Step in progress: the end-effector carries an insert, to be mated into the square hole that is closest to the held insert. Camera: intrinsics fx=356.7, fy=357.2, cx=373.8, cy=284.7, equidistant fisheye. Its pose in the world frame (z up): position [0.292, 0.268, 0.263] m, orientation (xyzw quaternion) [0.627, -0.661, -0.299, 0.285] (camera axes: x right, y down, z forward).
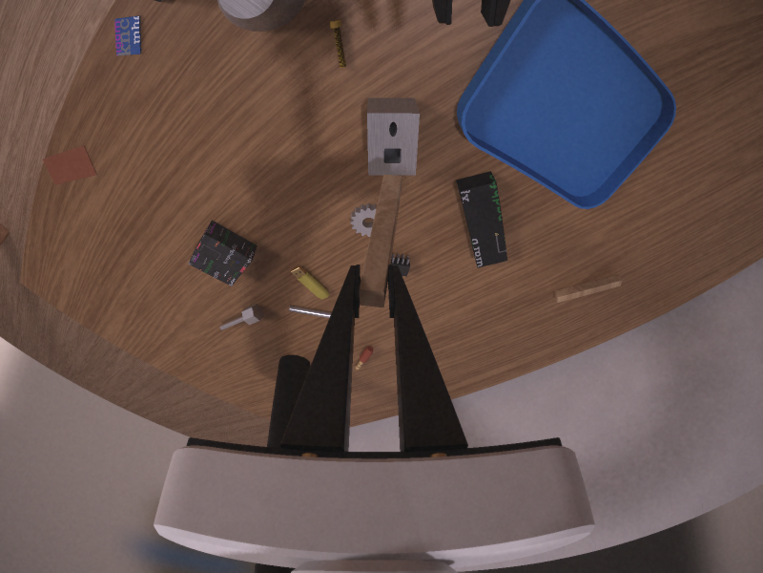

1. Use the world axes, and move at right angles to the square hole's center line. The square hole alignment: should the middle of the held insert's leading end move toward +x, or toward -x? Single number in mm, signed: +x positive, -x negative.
0.0
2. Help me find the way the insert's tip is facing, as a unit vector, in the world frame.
[0.02, -0.14, -0.99]
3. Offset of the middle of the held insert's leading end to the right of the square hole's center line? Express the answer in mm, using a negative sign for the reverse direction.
-1.5
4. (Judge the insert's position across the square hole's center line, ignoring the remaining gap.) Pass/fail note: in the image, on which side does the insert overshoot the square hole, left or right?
Left
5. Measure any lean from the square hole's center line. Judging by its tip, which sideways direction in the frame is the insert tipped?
Right
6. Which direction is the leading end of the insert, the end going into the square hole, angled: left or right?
right
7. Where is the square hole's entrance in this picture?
[392, 155]
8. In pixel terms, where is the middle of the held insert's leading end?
[392, 182]
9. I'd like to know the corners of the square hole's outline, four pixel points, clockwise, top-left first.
[384, 148], [401, 148], [400, 163], [384, 163]
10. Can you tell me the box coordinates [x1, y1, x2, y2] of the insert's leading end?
[383, 174, 402, 190]
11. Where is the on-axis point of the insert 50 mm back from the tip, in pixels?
[383, 234]
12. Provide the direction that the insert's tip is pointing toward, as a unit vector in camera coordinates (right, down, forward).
[0.14, -0.76, 0.63]
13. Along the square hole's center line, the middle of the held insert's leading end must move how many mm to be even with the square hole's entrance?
36.4 mm
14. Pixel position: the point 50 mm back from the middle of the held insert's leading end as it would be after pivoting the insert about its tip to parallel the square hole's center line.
[396, 233]
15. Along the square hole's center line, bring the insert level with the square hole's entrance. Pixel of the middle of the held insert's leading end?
[390, 155]
